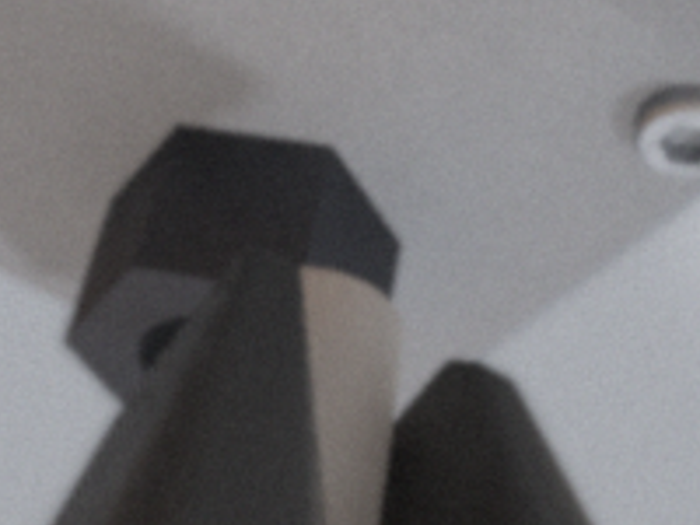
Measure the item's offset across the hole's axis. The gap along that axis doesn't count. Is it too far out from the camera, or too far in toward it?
Too far in toward the camera, 10.3 mm.
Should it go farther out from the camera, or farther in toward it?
Farther out from the camera, 10.3 mm.
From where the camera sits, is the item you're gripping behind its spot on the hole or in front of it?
In front
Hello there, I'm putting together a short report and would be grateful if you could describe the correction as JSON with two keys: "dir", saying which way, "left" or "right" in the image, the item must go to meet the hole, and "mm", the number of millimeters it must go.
{"dir": "left", "mm": 4.4}
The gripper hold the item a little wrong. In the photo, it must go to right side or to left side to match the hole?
Left side
